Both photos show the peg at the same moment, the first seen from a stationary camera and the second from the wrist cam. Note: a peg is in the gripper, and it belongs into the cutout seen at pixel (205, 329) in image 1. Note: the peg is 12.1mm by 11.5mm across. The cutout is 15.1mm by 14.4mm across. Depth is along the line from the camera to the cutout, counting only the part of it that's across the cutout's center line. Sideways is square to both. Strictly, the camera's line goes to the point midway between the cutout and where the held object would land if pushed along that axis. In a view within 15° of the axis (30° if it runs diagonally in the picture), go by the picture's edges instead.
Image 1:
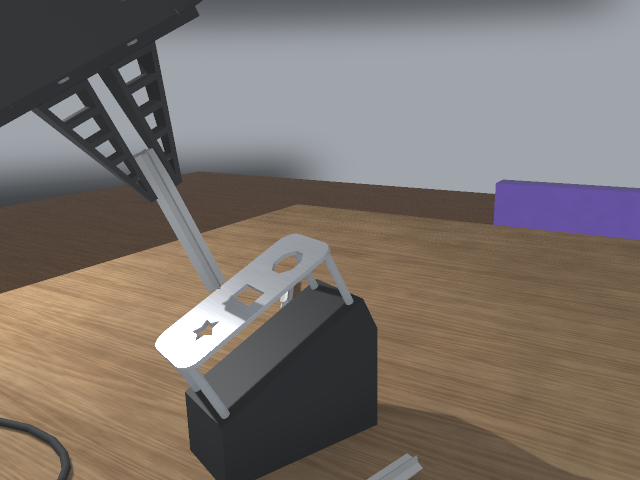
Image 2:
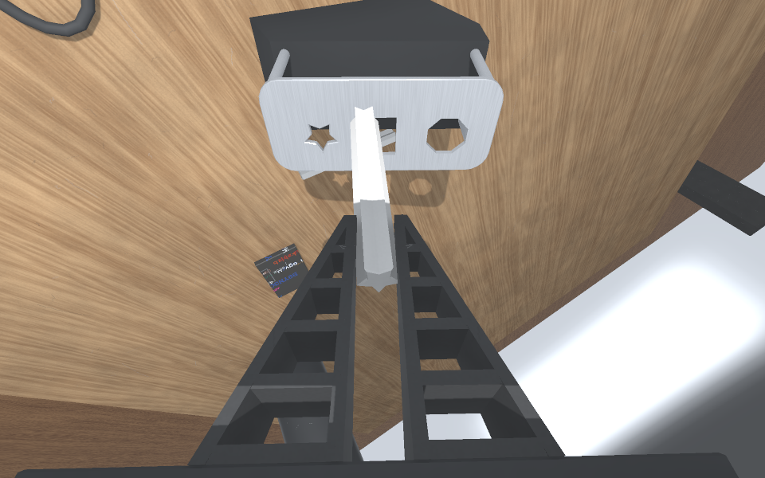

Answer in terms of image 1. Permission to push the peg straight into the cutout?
Not yet. Tilt the peg's tail end 3 degrees to the left, pivoting on its tip. Shift the peg 17.6 mm to the left and 19.0 mm nearer to the camera. Then push it straight in.

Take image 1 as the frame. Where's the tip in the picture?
(215, 286)

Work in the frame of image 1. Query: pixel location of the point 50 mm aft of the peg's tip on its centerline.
(174, 211)

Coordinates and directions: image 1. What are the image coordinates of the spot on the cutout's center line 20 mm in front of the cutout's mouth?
(186, 302)

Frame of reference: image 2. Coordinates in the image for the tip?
(364, 117)

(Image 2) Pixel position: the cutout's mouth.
(320, 137)

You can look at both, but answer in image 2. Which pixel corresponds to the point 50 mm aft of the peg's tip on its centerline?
(371, 195)

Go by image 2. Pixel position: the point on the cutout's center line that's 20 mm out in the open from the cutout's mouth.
(316, 163)

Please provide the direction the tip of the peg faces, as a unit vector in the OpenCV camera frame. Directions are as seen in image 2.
[-0.08, -0.75, 0.66]

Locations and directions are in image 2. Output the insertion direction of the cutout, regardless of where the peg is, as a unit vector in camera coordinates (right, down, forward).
[-0.02, -0.75, 0.66]

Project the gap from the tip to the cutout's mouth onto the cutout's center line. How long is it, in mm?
8.4 mm

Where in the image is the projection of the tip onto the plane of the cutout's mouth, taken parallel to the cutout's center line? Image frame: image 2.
(364, 107)

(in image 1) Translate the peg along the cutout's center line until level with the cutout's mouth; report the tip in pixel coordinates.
(223, 297)
